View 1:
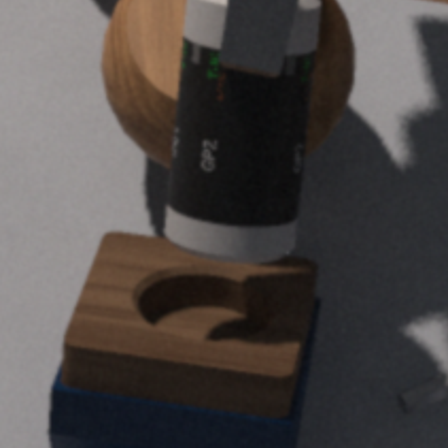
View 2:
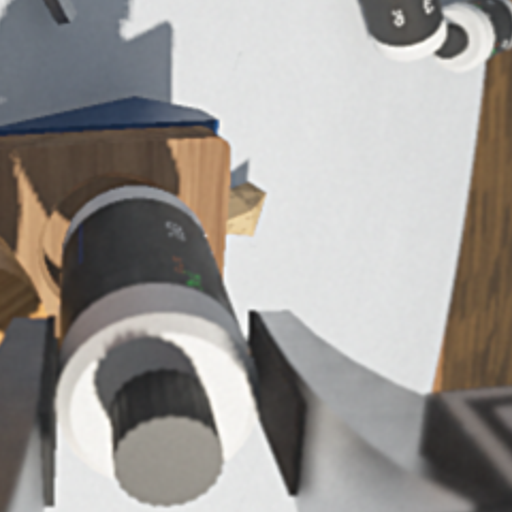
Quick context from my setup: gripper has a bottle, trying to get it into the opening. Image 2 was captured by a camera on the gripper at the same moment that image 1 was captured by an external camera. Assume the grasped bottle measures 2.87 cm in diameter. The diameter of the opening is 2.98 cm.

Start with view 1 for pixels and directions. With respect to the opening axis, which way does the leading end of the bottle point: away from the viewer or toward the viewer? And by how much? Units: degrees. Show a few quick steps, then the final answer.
Leading end at (229, 246)
30 mm back along its center line: (242, 113)
If it were straight, that would be at (240, 124)
The difference has a component of 14.7 px away from the viewer
At about 2.09 px/mm, that's 14.7 / 2.09 = 7.0 mm
Its back end leans asin(7.0 / 30) = 13° that way, so its leading end points toward the viewer
Answer: toward, 13°

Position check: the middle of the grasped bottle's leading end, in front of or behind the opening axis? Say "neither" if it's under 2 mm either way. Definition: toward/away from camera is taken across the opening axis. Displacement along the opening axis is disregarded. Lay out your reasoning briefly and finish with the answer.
View 1: leading end at (229, 246), opening at (205, 302)
View 2: leading end at (134, 252), opening at (112, 245)
Let g be the gap along the axis, d the offset away from view 1's camera, and s the offset to the right in view 1
s ≈ 4.1 mm
In view 1 it looks 12.4 mm out along the axis: 0.86 g + 0.51 d = 12.4
In view 2 it looks 2.5 mm across the axis (right is positive): -0.87 d + 0.5 s = 2.5
Solving: g = 14.7 mm, d = -0.5 mm
Answer: neither
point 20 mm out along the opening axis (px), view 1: (212, 222)
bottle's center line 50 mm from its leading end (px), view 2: (156, 384)
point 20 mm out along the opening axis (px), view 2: (141, 282)
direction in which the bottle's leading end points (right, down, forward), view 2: [-0.01, -0.36, 0.93]
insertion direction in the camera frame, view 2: [-0.25, -0.34, 0.91]
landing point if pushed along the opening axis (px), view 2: (113, 227)
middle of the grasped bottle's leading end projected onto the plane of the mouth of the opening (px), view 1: (223, 304)

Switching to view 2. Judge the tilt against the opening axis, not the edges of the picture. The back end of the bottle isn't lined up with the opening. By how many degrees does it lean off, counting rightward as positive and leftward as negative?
-14°
